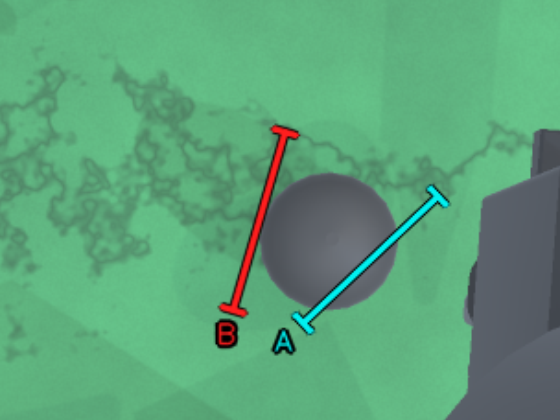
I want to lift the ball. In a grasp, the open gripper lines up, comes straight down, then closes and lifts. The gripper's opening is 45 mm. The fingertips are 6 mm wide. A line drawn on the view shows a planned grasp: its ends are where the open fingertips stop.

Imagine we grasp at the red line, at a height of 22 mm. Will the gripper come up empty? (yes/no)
yes
